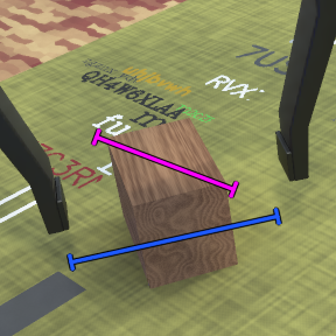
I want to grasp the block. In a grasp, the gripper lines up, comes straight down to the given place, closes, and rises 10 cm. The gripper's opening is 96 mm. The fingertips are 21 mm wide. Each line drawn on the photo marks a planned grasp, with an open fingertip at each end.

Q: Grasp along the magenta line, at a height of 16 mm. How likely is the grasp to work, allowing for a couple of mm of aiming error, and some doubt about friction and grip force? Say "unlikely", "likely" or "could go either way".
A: unlikely
